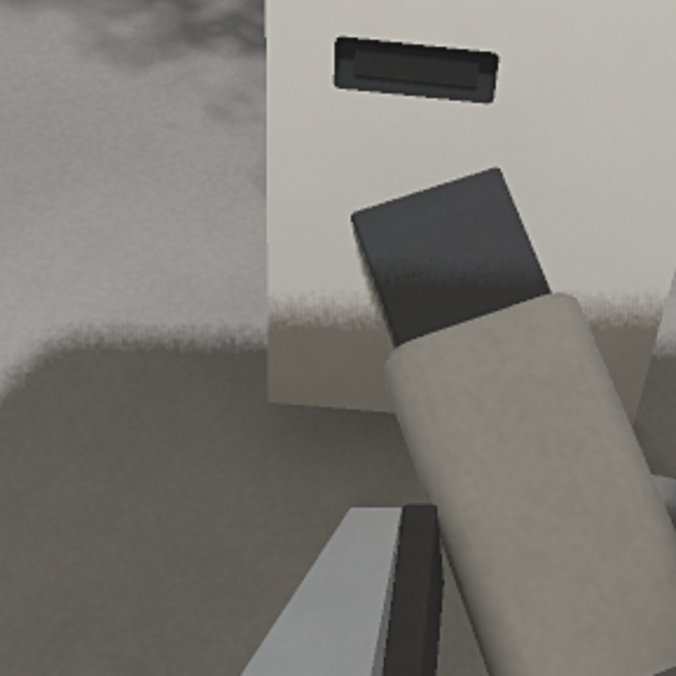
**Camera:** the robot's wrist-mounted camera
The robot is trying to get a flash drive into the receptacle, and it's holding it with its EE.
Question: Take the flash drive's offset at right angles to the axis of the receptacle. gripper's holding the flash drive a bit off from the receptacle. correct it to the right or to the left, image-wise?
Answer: to the left
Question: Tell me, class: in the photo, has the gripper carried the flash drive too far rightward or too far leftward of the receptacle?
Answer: It has carried it too far rightward.
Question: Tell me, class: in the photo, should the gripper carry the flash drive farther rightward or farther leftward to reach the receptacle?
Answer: It should carry it farther leftward.
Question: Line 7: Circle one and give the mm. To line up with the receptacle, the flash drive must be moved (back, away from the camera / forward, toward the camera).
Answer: Forward, toward the camera, 7.7 mm
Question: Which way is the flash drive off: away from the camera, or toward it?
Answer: away
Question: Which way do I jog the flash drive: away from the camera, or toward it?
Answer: toward
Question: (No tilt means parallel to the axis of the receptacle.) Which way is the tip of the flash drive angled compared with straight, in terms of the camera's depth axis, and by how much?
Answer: Toward the camera, 20°
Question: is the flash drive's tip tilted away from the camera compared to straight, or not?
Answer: no
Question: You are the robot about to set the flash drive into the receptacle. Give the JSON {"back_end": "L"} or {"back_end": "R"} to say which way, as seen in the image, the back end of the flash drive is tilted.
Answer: {"back_end": "R"}
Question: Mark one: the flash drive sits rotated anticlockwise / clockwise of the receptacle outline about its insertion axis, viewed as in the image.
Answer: anticlockwise
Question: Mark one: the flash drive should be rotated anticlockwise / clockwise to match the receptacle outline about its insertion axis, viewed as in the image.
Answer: clockwise
